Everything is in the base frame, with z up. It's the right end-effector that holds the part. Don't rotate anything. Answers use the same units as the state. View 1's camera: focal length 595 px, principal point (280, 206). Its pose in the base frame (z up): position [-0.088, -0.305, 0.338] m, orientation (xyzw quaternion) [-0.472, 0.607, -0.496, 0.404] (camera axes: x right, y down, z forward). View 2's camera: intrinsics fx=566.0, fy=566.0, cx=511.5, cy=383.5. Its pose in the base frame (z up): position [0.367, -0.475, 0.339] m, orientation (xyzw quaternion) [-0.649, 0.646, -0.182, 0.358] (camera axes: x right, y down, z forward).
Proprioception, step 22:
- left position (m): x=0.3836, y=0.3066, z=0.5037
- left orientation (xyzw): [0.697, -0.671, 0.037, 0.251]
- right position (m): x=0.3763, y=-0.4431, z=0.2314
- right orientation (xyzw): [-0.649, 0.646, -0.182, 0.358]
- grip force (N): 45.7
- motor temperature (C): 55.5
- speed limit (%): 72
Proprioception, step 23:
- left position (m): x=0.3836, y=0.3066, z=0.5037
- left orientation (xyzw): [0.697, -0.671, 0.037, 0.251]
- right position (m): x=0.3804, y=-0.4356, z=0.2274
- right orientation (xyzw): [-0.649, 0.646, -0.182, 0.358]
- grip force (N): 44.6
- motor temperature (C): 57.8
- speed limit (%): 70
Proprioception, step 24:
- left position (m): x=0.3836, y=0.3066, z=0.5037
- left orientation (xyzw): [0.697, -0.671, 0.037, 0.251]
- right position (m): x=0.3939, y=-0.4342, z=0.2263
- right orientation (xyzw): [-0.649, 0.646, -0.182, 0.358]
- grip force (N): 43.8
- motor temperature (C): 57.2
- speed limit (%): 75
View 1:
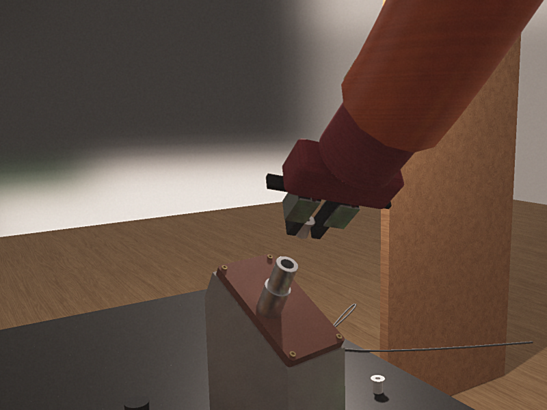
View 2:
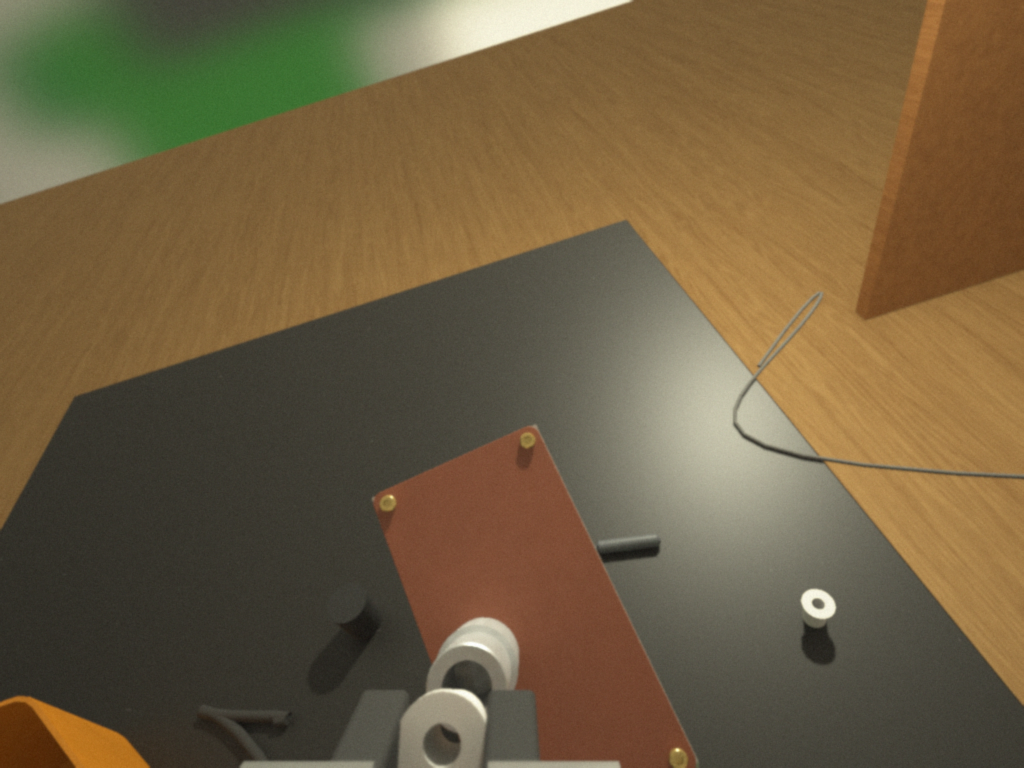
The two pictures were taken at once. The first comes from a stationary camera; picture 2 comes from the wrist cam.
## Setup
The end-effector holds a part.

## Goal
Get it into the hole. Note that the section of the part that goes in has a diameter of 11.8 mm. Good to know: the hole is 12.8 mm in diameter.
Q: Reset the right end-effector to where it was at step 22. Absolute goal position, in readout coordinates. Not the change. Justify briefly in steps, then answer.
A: Now at x=0.3939, y=-0.4342, z=0.2263
Move by x=-0.0176, y=-0.0089, z=0.0051
x: 0.3939 - 0.0176 = 0.3763
y: -0.4342 - 0.0089 = -0.4431
z: 0.2263 + 0.0051 = 0.2314
Answer: x=0.3763, y=-0.4431, z=0.2314

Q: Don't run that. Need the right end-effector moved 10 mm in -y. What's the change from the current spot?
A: x=0.0000, y=-0.0100, z=0.0000

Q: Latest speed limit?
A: 75%
